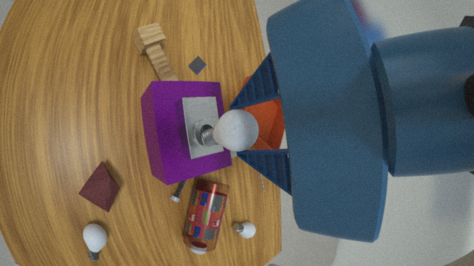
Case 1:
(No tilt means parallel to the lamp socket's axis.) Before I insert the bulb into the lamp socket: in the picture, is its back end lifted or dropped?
Lifted

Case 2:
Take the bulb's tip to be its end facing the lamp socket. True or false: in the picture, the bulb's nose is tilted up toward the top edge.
False

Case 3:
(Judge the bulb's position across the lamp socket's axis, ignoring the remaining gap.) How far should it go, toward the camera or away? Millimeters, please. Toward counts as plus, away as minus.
-5 mm

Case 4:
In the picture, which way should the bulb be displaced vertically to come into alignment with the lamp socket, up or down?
Up

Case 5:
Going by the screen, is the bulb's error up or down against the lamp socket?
The error is down on the screen.

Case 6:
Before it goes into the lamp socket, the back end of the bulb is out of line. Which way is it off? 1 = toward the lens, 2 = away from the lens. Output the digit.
2

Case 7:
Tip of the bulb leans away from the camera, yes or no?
No
